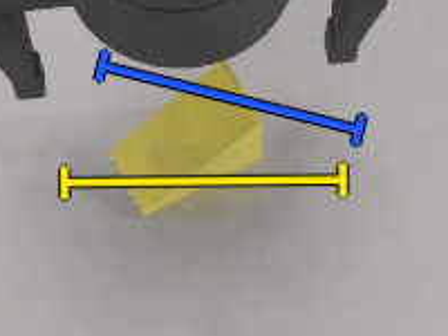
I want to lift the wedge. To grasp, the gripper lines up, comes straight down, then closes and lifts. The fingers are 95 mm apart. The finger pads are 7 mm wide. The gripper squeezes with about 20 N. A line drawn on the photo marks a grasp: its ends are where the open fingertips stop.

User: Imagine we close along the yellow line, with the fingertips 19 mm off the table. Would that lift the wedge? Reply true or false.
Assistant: false
